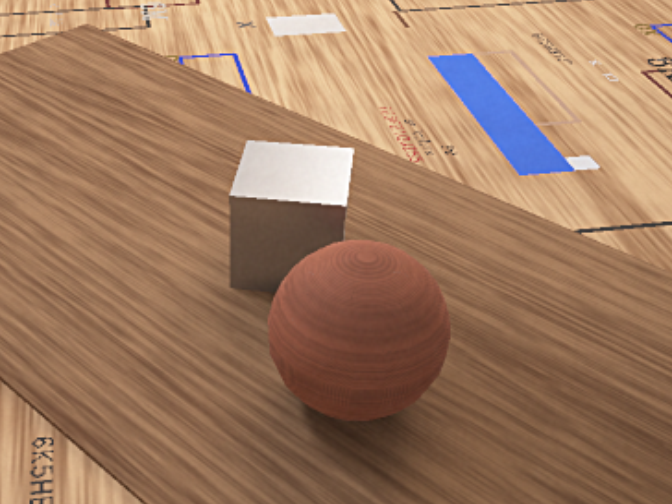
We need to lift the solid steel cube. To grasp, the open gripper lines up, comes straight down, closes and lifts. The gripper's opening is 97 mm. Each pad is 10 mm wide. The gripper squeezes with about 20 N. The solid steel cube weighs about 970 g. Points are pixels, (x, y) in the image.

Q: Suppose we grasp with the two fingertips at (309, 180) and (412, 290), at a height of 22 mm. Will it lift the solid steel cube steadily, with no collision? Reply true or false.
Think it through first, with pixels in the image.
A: Way in: clear.
The fingers overlap it by 28 mm from their tips.
They meet a corner or a slope.
That's too steep for friction to hold.
Answer: false
